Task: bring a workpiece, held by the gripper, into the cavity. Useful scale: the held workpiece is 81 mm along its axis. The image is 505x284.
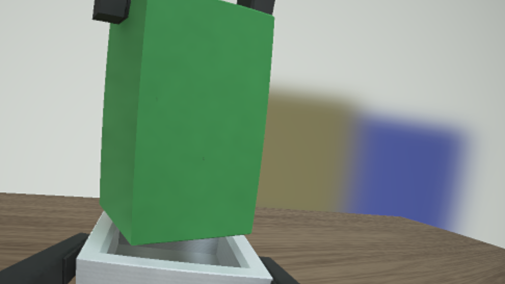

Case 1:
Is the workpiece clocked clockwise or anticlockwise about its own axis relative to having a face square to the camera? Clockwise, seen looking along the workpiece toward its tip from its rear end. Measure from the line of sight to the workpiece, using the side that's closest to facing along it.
anticlockwise
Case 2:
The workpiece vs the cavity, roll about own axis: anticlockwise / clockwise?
anticlockwise
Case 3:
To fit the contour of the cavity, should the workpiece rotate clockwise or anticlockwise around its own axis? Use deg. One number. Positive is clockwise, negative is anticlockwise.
22
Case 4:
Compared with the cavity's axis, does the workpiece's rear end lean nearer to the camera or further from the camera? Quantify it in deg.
nearer, 1°
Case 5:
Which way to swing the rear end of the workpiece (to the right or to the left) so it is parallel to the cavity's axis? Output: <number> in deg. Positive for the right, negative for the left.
3
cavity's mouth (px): (173, 235)
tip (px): (169, 219)
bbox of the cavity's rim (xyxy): [105, 212, 244, 265]
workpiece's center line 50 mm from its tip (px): (179, 91)
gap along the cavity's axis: 6.6 mm
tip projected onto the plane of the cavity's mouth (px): (167, 234)
